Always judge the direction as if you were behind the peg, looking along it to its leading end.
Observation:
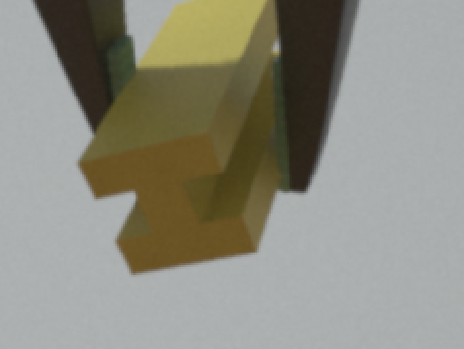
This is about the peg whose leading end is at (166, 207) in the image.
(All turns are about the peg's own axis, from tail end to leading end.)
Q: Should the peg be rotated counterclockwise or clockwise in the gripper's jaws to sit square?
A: Counterclockwise
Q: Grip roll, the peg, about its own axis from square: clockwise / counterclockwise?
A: Clockwise
